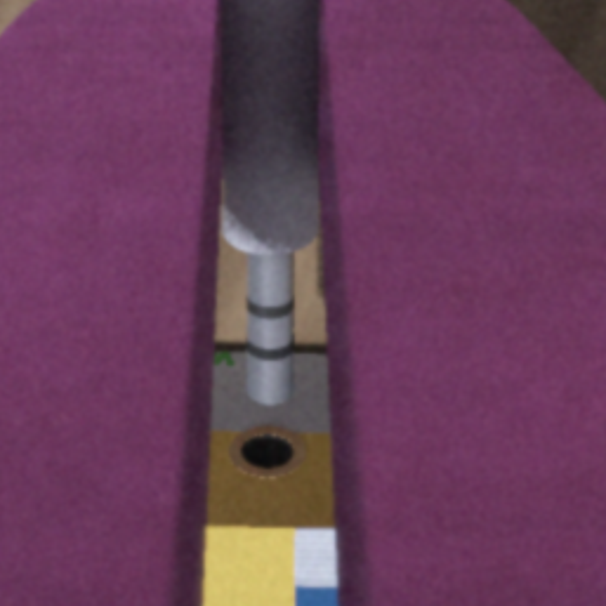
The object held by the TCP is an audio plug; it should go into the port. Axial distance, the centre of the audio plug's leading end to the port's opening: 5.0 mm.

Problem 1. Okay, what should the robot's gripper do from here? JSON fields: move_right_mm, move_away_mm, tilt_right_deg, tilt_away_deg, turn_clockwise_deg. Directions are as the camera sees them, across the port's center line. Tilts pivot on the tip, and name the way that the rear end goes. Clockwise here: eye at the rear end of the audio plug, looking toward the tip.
{"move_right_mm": -0.2, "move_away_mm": 0.0, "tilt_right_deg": 0, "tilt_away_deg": -1, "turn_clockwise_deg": 0}
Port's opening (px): (267, 451)
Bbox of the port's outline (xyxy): [240, 434, 294, 469]
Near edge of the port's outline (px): (267, 469)
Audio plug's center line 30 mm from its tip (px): (270, 26)
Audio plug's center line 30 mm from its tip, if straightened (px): (270, 31)
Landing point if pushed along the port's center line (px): (270, 451)
